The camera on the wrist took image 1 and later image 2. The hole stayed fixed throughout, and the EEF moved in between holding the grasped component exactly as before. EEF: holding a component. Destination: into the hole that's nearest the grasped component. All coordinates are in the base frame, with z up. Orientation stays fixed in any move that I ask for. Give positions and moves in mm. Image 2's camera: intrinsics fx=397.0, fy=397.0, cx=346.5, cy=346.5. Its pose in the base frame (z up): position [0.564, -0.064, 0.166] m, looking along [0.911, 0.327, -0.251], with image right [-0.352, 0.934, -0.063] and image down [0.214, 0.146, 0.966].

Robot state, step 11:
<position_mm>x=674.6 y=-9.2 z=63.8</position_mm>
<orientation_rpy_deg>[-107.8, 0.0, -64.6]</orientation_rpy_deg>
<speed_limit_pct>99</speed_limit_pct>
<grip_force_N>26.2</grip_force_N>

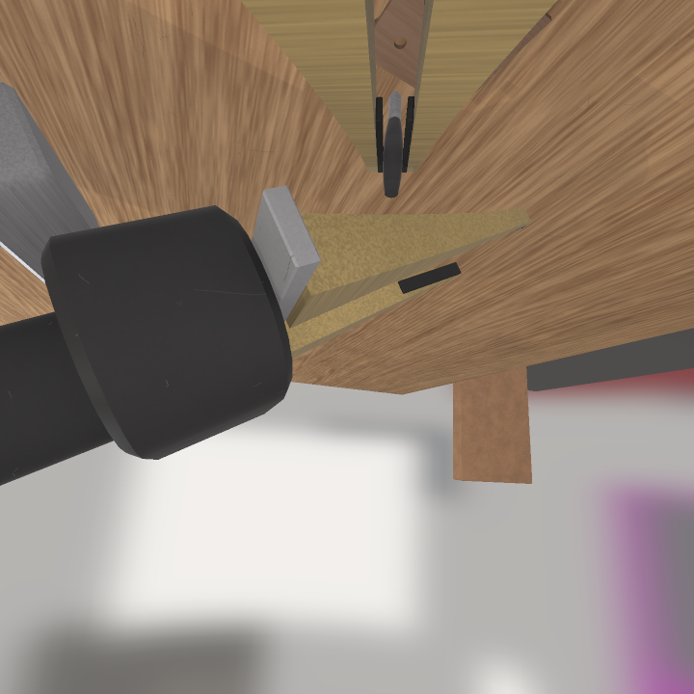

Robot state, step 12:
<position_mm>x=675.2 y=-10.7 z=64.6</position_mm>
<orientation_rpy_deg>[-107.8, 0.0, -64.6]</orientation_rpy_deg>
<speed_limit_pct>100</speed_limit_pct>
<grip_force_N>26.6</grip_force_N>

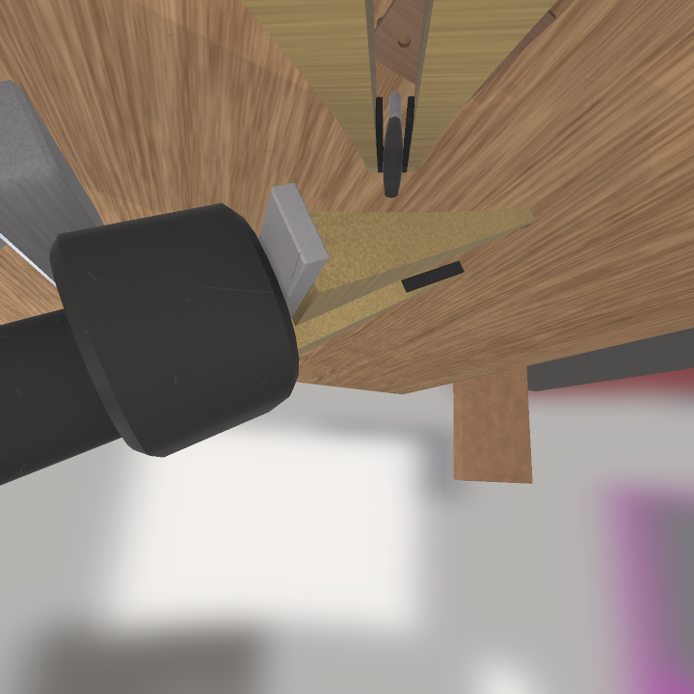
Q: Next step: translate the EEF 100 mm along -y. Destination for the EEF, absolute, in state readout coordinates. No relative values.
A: x=675.2 y=-110.7 z=64.6
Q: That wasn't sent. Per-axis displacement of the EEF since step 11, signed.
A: x=0.6 y=-1.5 z=0.8
